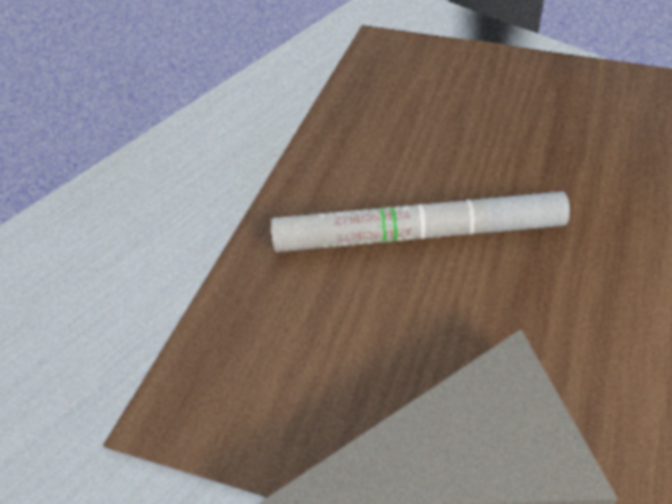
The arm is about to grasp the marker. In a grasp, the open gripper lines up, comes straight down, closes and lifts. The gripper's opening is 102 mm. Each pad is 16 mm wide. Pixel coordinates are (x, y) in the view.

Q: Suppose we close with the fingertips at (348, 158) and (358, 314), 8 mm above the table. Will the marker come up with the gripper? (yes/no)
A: yes
